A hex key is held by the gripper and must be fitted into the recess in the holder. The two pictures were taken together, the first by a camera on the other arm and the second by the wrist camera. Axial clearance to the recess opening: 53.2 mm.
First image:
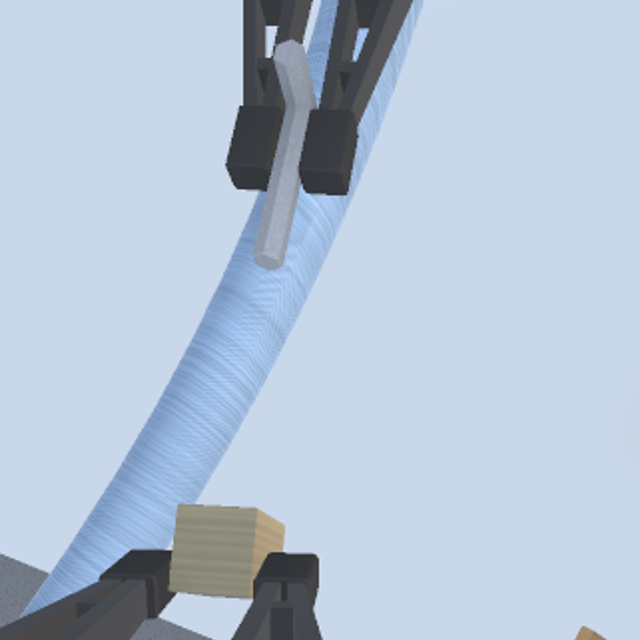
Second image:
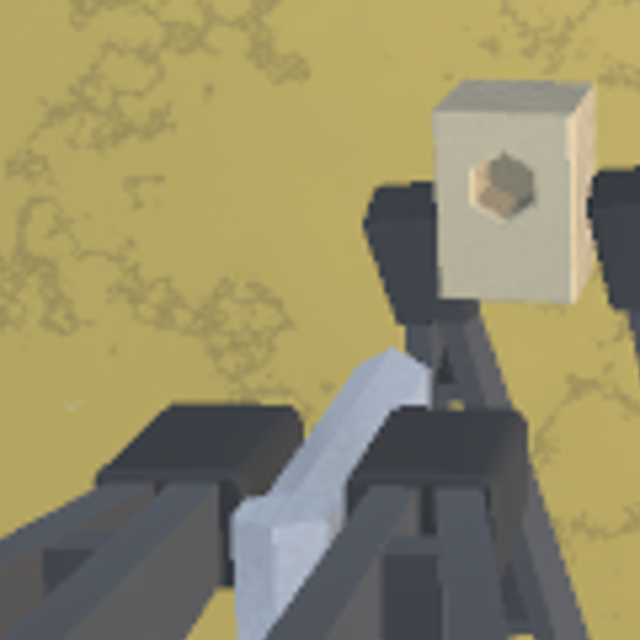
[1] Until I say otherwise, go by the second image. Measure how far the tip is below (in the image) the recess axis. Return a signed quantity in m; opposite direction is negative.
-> 0.0016
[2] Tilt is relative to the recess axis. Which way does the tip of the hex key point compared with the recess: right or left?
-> Left
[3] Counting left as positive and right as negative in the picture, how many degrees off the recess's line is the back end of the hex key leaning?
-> -5°
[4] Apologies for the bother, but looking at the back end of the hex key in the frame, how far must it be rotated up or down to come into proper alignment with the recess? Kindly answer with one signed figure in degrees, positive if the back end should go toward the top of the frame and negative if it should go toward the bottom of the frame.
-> -6°
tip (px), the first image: (267, 262)
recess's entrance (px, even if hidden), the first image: (238, 516)
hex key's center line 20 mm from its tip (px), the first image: (285, 181)
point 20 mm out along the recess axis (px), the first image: (248, 419)
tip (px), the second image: (393, 385)
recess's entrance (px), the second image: (503, 188)
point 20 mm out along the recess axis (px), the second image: (464, 244)
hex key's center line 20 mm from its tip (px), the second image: (346, 462)
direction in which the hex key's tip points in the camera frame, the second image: [-0.02, -0.23, 0.97]
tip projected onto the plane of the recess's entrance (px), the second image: (513, 202)
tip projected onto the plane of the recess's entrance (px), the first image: (241, 515)
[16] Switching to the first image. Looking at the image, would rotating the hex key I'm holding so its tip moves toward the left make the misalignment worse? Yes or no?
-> Yes
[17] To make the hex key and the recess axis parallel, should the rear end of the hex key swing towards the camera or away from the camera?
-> towards
